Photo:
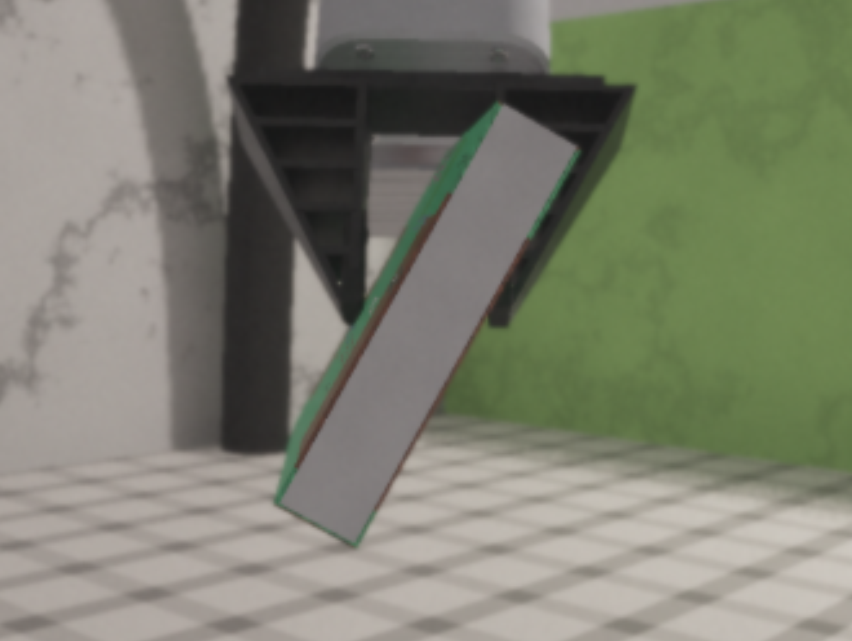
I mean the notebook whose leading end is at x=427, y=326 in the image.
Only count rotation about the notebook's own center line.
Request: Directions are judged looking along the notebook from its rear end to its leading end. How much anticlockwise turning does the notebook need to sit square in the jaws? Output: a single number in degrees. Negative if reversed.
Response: -28.2

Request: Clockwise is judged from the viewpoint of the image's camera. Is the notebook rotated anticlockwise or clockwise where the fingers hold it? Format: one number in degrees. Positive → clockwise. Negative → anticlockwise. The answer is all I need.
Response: 28.2

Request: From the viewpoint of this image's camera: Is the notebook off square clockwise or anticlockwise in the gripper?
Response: clockwise
